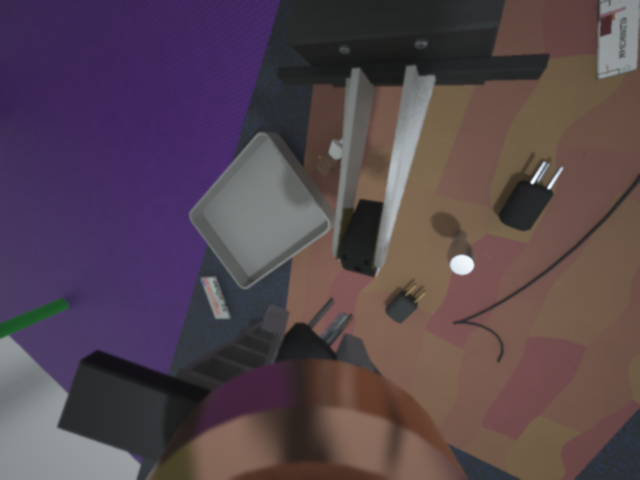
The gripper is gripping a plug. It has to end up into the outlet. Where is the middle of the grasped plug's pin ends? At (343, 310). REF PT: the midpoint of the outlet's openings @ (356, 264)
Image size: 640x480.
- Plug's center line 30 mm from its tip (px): (304, 356)
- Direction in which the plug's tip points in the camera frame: [0.67, -0.69, 0.27]
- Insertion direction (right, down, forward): [0.39, -0.81, 0.45]
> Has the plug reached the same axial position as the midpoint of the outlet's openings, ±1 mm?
No
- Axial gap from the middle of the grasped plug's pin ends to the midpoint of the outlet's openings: 27.8 mm
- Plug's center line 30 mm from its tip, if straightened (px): (322, 368)
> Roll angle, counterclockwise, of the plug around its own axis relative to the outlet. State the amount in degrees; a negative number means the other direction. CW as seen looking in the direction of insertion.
-4
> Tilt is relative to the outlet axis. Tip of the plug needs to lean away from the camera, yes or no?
Yes
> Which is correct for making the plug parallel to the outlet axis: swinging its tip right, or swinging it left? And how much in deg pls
Left, 20°
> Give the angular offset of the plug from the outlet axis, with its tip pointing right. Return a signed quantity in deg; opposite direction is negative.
20
